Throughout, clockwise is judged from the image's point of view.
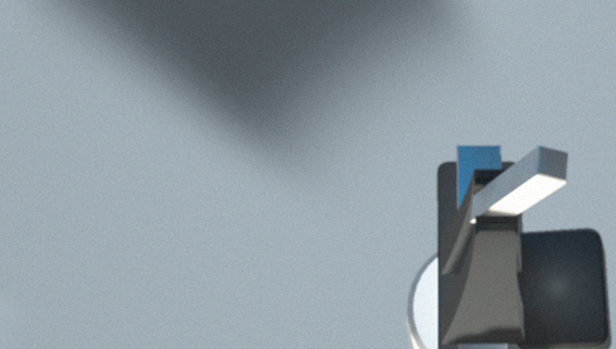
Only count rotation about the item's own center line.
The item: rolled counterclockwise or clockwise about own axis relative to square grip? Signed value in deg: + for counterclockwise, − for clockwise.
-7
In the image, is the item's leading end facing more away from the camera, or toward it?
toward
